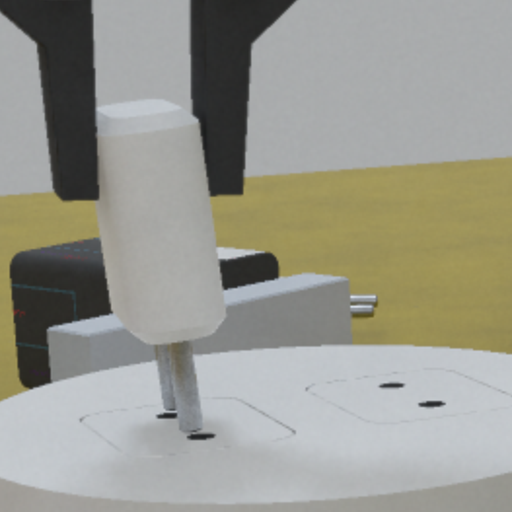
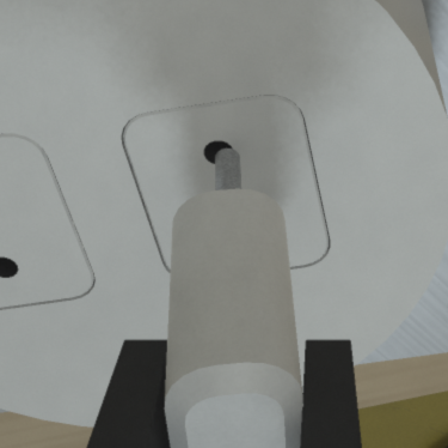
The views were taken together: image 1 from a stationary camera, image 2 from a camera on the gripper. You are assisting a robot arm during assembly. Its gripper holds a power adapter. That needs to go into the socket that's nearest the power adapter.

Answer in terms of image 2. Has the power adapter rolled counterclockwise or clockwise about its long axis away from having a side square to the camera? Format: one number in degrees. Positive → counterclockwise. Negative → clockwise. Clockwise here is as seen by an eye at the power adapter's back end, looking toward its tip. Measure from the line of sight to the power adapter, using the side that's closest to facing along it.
2
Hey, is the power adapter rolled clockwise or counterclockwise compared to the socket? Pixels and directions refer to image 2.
Clockwise
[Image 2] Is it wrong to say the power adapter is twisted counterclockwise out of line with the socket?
Yes
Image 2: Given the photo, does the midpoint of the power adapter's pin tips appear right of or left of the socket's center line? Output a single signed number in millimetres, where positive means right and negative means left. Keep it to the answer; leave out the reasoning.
0
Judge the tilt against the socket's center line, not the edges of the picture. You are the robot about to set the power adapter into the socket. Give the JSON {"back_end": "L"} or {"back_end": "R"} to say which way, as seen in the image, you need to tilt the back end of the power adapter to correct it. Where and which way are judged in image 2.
{"back_end": "L"}
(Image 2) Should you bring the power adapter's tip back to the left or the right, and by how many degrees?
The right, 4°
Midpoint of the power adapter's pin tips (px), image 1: (183, 419)
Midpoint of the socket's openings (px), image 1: (185, 425)
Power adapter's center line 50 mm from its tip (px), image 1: (143, 148)
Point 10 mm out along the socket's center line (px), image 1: (181, 372)
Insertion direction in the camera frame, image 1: [0.05, 0.97, 0.23]
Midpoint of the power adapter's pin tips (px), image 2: (231, 199)
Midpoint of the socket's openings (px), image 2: (230, 194)
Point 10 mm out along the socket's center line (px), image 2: (226, 231)
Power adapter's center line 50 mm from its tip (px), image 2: (238, 429)
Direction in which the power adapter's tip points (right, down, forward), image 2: [-0.12, -0.55, 0.83]
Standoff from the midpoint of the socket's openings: 1 mm
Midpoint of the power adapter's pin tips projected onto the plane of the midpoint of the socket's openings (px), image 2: (231, 194)
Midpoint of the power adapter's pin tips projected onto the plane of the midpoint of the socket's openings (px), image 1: (183, 425)
